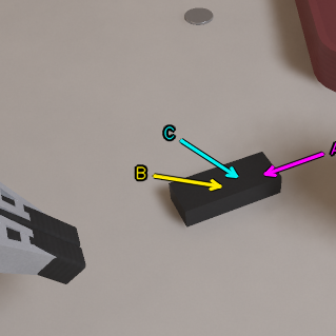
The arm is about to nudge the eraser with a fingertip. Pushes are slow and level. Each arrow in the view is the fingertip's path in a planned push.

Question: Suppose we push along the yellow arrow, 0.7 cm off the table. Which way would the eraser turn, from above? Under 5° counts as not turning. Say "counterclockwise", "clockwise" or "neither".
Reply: counterclockwise
